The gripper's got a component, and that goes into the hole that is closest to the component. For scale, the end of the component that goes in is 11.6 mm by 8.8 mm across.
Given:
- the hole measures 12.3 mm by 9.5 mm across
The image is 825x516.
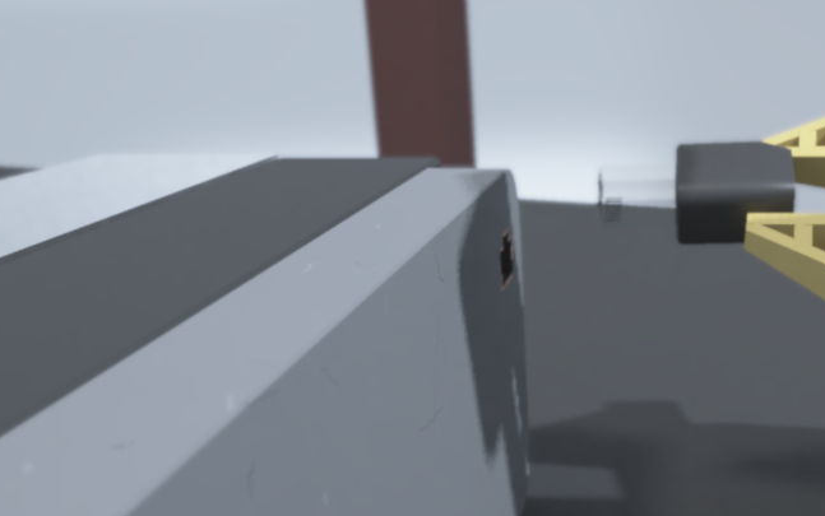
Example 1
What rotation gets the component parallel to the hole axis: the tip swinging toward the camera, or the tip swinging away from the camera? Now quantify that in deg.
toward, 1°

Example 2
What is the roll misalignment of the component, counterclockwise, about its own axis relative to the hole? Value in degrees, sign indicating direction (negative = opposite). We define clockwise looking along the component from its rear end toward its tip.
27

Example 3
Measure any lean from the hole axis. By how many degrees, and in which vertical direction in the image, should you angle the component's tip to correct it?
2° up

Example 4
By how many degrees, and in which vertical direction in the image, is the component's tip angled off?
2° down

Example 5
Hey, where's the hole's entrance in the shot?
[506, 262]

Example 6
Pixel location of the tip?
[600, 196]

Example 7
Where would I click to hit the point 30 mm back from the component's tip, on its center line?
[754, 191]

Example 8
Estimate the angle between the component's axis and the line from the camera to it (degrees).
84°

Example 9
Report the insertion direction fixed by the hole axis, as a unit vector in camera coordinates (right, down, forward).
[-1.00, -0.02, 0.10]

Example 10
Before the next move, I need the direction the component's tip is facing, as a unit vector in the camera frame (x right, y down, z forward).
[-0.99, 0.01, 0.11]

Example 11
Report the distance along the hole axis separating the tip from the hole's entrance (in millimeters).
19.4 mm

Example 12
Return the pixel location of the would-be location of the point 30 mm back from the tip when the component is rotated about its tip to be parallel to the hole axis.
[754, 196]

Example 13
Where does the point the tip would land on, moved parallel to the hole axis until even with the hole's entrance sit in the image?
[503, 196]
